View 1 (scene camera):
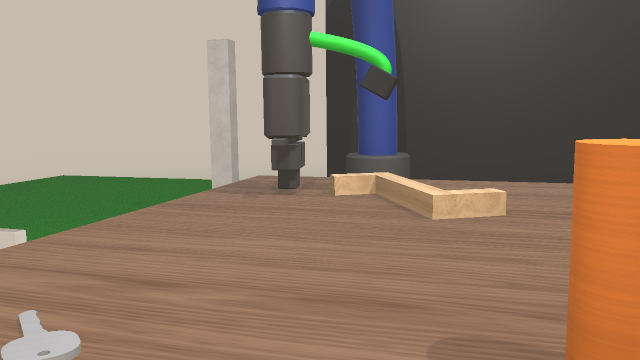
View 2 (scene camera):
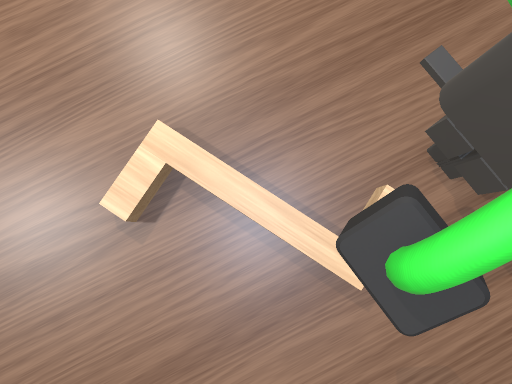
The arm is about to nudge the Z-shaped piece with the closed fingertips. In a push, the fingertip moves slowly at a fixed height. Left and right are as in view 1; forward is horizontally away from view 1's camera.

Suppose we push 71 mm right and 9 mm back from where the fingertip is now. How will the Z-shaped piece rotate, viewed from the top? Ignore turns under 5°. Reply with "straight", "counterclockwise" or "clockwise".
clockwise
